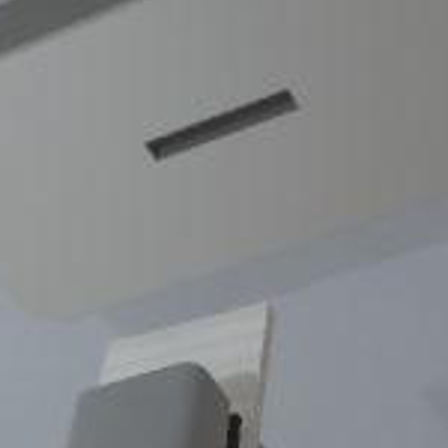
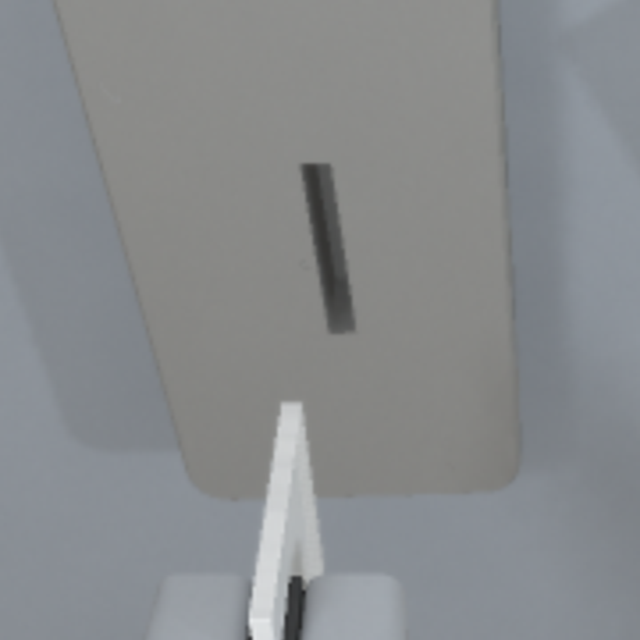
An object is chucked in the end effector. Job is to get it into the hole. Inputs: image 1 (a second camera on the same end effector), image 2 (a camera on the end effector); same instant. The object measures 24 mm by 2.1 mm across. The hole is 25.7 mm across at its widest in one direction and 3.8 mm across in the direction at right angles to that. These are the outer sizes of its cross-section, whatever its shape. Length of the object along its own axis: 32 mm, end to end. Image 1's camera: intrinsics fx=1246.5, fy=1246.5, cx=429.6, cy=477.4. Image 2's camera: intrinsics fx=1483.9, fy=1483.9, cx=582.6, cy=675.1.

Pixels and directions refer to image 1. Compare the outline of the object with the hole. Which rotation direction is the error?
Clockwise
